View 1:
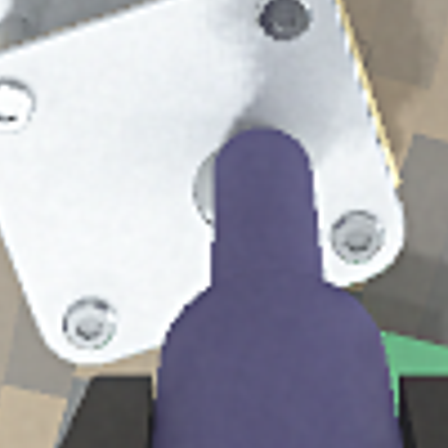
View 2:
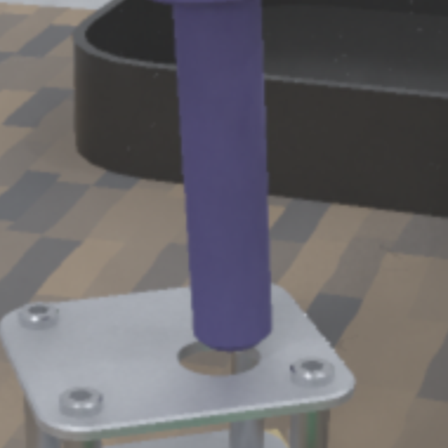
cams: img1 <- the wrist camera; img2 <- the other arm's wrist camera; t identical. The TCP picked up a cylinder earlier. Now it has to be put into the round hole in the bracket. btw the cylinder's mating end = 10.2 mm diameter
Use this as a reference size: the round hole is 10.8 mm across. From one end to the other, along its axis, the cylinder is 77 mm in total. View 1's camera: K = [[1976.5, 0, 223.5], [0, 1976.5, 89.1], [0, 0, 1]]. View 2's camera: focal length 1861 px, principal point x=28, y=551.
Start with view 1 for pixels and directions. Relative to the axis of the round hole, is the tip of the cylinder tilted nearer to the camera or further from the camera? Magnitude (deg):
1 deg further
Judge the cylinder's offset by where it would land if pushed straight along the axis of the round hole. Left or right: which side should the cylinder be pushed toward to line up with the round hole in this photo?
left
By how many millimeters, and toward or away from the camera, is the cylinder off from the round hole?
2.2 mm toward the camera.
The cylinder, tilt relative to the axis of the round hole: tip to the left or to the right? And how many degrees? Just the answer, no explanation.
4 deg right
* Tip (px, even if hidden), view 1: x=262, y=169
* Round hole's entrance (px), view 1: x=244, y=189
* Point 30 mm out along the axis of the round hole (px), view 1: x=269, y=311
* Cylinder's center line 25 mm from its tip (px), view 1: x=267, y=267
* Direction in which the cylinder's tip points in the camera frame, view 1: [0.00, -0.32, 0.95]
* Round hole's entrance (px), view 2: x=218, y=356
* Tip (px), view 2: x=233, y=338
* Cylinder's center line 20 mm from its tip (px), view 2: x=225, y=192
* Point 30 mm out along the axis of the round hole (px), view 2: x=223, y=131
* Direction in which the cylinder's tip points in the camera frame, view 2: [0.10, 0.85, 0.52]
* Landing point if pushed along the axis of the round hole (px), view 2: x=232, y=348
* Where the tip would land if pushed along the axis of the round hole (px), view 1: x=261, y=165
